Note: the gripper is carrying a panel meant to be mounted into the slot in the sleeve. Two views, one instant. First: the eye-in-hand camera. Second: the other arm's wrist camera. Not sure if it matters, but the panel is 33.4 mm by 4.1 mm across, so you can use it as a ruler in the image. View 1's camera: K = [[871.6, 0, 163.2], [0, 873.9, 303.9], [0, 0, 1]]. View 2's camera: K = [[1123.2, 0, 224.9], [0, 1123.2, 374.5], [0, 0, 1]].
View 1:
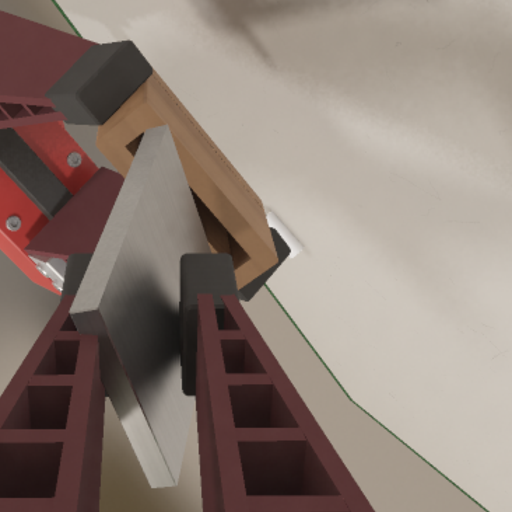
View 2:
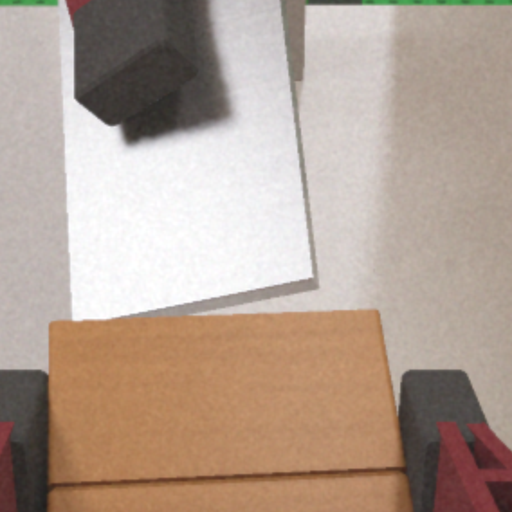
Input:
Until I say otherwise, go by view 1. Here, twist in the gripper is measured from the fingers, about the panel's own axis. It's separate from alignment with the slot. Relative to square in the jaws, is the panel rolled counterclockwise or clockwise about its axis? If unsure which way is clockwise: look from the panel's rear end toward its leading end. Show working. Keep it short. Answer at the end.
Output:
Across its leading end, its midline runs from (175, 209) to (195, 205)
Square in the fingers, that would run from (174, 206) to (196, 208)
So it's rolled about 19° counterclockwise
Answer: Counterclockwise

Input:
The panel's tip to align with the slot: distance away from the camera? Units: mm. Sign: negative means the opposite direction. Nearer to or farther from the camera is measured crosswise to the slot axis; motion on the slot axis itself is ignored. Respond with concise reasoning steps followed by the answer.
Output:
View 1: leading end at (185, 207), slot at (190, 204)
View 2: leading end at (194, 308), slot at (214, 342)
Let g be the gap along the axis, d the offset away from view 1's camera, and s the offset to the right in view 1
s ≈ -1.0 mm
In view 1 it looks 0.4 mm out along the axis: 0.4 g + 0.92 d + 0.01 s = 0.4
In view 2 it looks 4.7 mm out along the axis: 0.84 g + 0.26 d - 0.48 s = 4.7
Solving: g = 5.6 mm, d = -2.0 mm
Answer: 2.0

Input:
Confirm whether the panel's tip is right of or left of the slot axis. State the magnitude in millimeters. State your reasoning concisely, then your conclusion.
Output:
Leading end at (185, 207), slot at (190, 204)
Gap along the axis ≈ 5.6 mm
Pushed straight in, it lands at (184, 195)
Its miss has a component of 5.3 px left
Scale that way ≈ 5.22 px/mm
Offset = 5.3 / 5.22 = 1.0 mm
Answer: 1.0 mm left

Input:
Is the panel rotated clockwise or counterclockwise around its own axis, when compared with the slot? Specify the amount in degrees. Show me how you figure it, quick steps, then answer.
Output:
Across its leading end, its midline runs from (175, 209) to (195, 205)
Matched to the slot, that would run from (176, 212) to (193, 201)
So it's rolled about 21° clockwise
Answer: 21° clockwise

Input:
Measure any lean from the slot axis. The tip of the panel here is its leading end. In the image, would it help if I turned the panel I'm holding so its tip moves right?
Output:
No

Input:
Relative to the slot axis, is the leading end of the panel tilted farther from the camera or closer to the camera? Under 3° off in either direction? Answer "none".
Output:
Closer

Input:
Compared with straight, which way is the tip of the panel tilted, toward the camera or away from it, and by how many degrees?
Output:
Toward the camera, 6°
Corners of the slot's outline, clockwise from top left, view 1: (124, 146), (143, 131), (251, 258), (233, 271)
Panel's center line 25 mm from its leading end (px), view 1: (162, 285)
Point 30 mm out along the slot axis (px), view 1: (198, 279)
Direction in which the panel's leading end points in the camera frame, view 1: [0.17, -0.60, 0.78]
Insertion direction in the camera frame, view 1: [-0.02, -0.50, 0.86]
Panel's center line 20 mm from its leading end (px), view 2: (183, 174)
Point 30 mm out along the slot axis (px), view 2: (199, 167)
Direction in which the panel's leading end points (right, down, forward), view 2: [0.08, 0.95, -0.31]
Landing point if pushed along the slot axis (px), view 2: (197, 343)

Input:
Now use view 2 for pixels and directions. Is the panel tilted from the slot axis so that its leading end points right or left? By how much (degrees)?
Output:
0°
